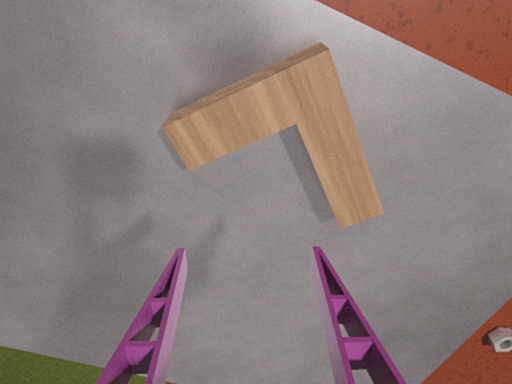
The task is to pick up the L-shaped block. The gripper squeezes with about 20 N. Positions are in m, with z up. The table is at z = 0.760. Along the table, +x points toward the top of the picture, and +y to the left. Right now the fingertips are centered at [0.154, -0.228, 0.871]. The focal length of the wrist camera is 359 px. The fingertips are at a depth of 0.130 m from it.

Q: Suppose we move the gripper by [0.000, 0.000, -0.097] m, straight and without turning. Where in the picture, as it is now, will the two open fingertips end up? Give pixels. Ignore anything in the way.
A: [210, 151] and [285, 150]

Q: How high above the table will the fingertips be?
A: 0.014 m

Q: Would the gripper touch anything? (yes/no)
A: yes
